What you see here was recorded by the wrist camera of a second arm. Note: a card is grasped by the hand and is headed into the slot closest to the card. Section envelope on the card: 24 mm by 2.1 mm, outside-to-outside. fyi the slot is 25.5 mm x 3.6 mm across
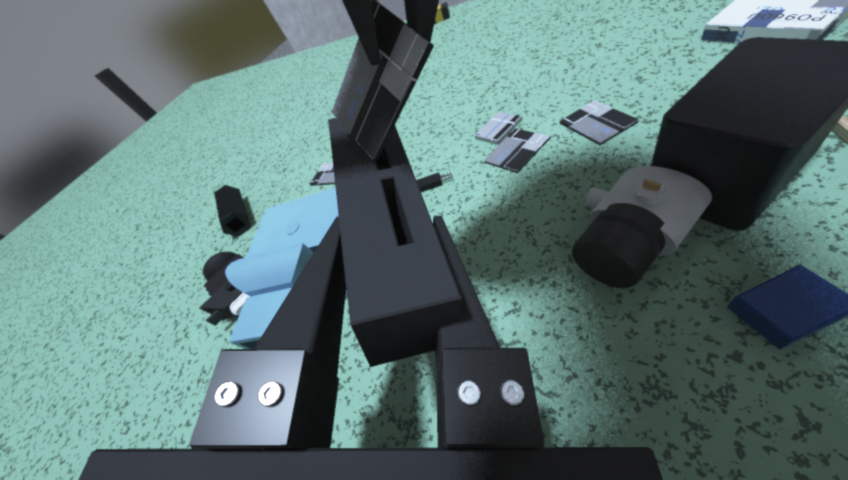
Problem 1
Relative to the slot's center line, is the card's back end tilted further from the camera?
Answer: Yes
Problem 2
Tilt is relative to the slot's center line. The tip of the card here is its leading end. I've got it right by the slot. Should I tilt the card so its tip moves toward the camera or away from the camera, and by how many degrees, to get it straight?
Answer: Tip away from the camera, 4°
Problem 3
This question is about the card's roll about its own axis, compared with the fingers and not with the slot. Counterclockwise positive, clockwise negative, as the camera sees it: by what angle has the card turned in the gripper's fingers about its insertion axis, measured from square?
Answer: 27°
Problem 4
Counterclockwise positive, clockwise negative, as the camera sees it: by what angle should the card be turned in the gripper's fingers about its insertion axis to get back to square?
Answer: -27°
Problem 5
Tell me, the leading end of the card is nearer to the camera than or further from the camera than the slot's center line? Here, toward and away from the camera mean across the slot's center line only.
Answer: Nearer
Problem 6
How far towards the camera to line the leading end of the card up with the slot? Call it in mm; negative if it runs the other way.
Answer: -1.4
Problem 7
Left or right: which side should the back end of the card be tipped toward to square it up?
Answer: Left
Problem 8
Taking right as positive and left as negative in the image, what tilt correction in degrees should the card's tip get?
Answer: 33°
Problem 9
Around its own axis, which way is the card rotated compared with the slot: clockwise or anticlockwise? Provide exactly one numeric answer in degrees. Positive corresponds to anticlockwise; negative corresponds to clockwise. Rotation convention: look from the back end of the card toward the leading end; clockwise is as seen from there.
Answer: 26
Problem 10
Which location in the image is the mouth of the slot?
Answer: (377, 145)
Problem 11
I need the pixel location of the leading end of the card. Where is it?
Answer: (353, 135)
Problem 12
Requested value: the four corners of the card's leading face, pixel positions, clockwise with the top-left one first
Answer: (331, 112), (336, 113), (377, 160), (372, 159)
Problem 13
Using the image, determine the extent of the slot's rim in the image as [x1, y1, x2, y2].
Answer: [366, 124, 390, 169]
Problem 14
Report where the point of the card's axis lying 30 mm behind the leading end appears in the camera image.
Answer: (398, 29)
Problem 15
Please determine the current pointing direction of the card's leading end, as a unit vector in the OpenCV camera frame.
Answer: [-0.49, 0.69, 0.54]
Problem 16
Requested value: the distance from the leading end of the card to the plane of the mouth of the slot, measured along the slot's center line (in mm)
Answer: 5.3 mm
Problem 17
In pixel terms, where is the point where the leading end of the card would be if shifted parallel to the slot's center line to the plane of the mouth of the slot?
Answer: (356, 150)
